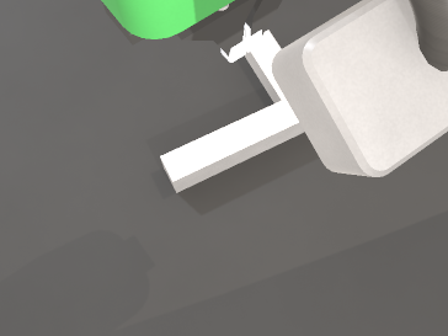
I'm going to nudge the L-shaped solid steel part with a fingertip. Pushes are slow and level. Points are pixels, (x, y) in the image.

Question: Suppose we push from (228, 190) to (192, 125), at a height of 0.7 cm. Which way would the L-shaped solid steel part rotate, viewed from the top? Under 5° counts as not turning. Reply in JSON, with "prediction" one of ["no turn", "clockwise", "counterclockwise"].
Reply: {"prediction": "clockwise"}
